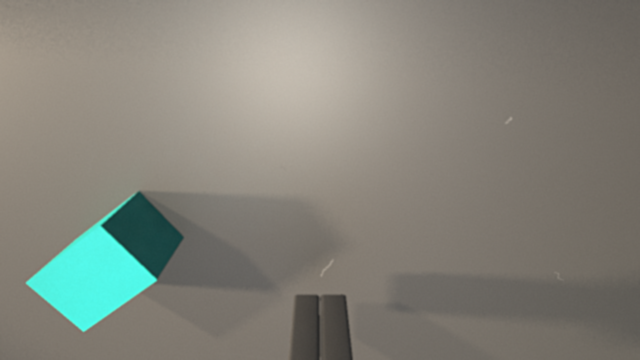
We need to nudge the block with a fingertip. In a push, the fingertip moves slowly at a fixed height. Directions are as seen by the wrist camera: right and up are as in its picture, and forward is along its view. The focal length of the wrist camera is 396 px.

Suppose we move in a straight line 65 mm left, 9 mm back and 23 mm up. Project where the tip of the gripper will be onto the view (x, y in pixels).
[103, 247]

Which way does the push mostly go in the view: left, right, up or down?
left

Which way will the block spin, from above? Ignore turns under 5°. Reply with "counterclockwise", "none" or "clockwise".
counterclockwise

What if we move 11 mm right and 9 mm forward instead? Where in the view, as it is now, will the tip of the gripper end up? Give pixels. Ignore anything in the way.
[352, 305]

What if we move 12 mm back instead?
[320, 327]
